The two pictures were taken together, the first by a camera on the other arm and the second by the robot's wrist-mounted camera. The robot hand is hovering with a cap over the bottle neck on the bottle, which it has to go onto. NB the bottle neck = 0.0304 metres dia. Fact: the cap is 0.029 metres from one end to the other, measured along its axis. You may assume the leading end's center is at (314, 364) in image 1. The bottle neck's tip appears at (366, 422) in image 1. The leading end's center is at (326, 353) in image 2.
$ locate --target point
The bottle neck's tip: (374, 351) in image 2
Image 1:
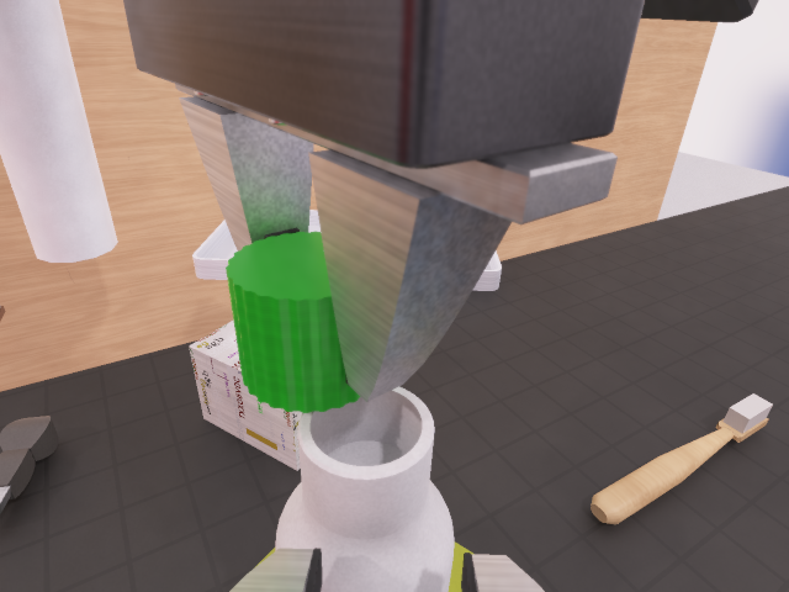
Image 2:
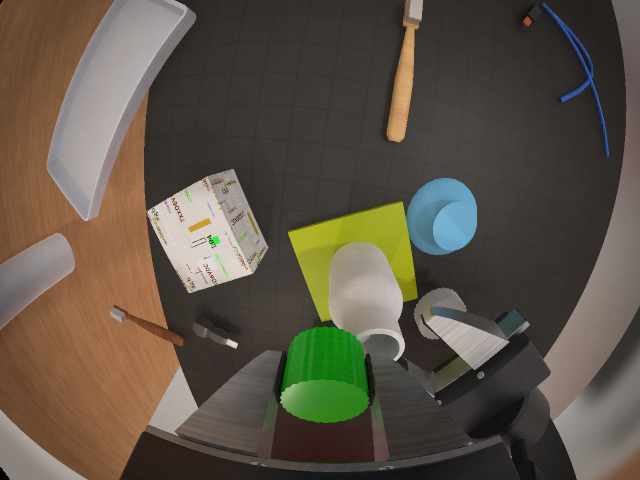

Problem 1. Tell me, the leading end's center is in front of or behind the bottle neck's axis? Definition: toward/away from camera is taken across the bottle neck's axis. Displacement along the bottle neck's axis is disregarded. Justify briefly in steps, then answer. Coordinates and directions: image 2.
Image 2: leading end at (326, 353), bottle neck at (374, 351)
Image 1: leading end at (314, 364), bottle neck at (366, 422)
Let g be the gap along the axis, d the offset away from image 2's camera, and s the offset to the right in image 2
s ≈ -23.4 mm
In image 2 it looks -3.2 mm out along the axis: 0.74 g + 0.66 d + 0.08 s = -3.2
In image 1 it looks 14.3 mm out along the axis: 0.72 g - 0.47 d - 0.51 s = 14.3
Solving: g = 1.1 mm, d = -3.3 mm
So: In front
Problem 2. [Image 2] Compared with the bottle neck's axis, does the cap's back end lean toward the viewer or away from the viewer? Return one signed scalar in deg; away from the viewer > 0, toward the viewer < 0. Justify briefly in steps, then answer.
If it were straight, the cap would be seen about 48° from end-on
It's seen about 48° from end-on
Its back end leans 48 - 48 = 0°
So: 0
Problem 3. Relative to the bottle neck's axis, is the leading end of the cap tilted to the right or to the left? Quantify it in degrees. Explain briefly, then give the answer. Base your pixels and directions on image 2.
Leading end at (326, 353)
20 mm back along its center line: (325, 386)
If it were straight, that would be at (325, 386)
The difference has a component of 0.0 px to the right
At about 2.38 px/mm, that's 0.0 / 2.38 = 0.0 mm
Its back end leans asin(0.0 / 20) = 0° that way
So: 0 deg
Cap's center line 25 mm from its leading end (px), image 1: (308, 277)
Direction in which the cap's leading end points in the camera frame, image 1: [-0.03, 0.87, 0.49]
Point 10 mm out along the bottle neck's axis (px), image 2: (377, 367)
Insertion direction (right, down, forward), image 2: [0.02, -0.35, 0.94]
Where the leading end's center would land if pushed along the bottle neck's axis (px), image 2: (326, 351)
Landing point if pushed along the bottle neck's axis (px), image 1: (314, 368)
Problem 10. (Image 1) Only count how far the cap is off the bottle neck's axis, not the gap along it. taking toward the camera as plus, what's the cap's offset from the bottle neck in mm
-20.4 mm
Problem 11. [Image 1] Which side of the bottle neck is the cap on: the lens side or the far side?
the far side
